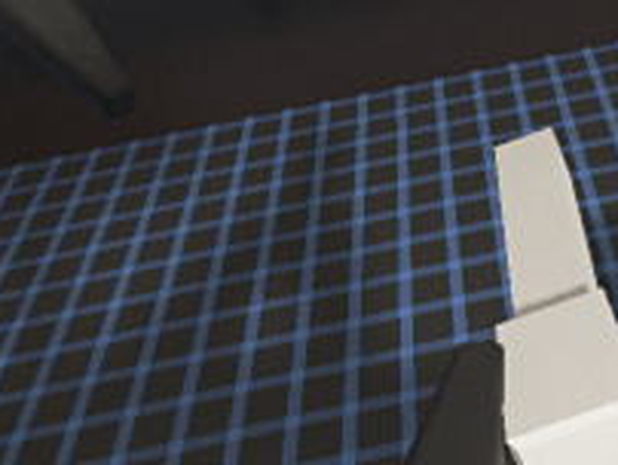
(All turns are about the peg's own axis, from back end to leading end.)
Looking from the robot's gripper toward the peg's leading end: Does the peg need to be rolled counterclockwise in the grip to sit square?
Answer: no

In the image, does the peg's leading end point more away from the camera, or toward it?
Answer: away

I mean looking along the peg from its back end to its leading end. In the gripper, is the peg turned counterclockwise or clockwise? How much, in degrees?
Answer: 20 degrees counterclockwise
